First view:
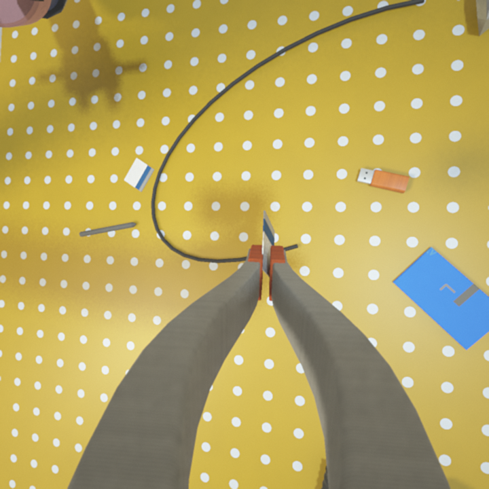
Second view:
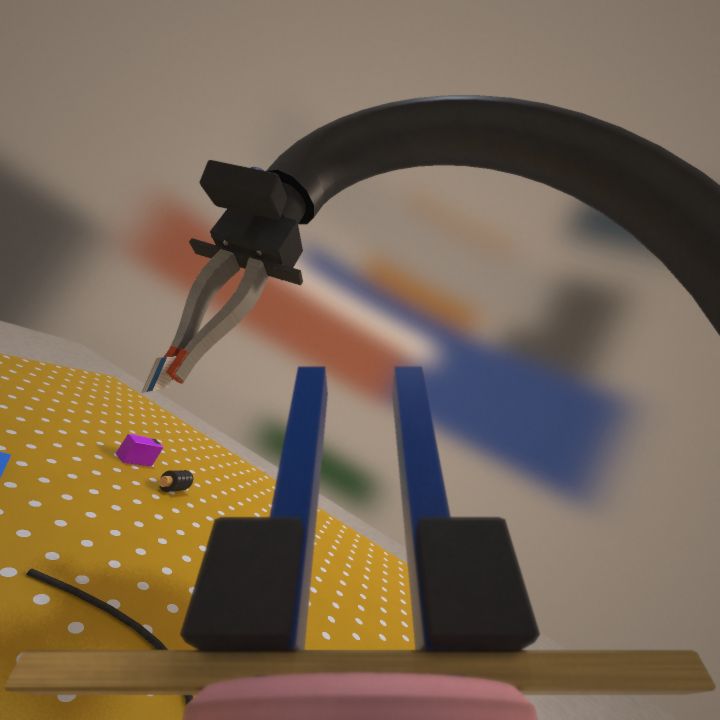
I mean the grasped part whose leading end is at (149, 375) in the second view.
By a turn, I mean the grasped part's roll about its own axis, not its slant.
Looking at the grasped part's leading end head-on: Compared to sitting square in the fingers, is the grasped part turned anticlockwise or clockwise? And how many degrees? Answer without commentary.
Clockwise, 11°
